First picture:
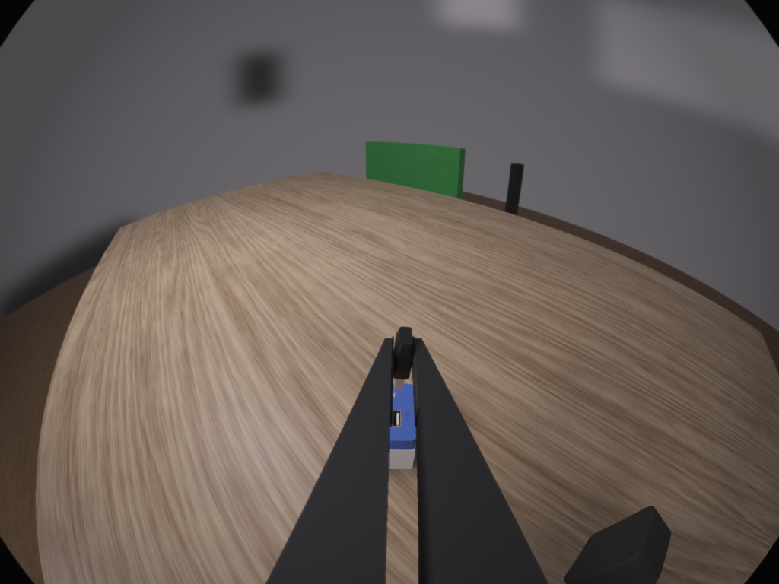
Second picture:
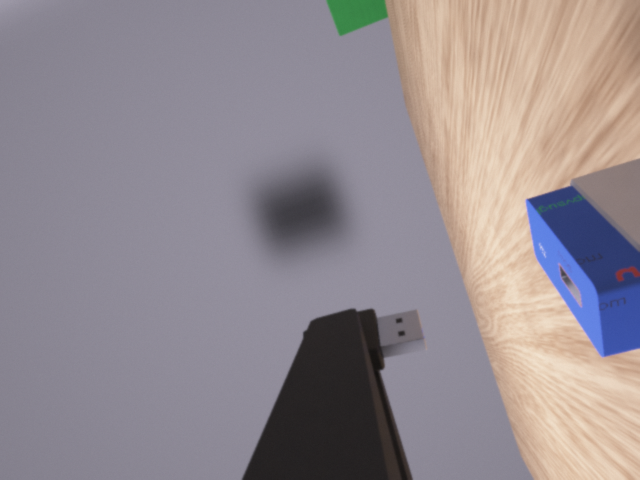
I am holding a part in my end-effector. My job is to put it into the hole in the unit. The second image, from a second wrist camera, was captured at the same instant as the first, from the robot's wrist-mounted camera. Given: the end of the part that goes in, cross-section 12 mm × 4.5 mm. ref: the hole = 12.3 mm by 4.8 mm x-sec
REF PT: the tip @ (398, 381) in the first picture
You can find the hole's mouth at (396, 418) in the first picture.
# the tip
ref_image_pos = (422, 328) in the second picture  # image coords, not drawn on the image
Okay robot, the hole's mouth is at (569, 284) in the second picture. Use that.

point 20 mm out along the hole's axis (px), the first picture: (397, 400)
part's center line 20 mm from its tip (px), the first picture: (402, 355)
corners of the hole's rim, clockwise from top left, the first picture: (392, 410), (400, 410), (400, 426), (392, 425)
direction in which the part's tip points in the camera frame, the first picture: [-0.09, 0.84, 0.53]
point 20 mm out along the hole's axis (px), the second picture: (493, 304)
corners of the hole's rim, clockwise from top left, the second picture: (559, 264), (579, 291), (581, 306), (561, 277)
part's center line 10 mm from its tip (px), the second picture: (386, 335)
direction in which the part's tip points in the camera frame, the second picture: [0.96, -0.23, -0.15]
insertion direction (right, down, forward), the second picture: [0.94, -0.29, -0.19]
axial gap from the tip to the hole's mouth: 40.1 mm
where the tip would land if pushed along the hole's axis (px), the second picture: (573, 288)
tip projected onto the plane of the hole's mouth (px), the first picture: (396, 420)
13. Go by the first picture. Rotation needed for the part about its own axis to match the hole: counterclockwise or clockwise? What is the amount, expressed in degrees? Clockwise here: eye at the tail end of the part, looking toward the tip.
0 deg
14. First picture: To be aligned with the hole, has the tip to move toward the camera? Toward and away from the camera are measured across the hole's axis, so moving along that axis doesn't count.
no
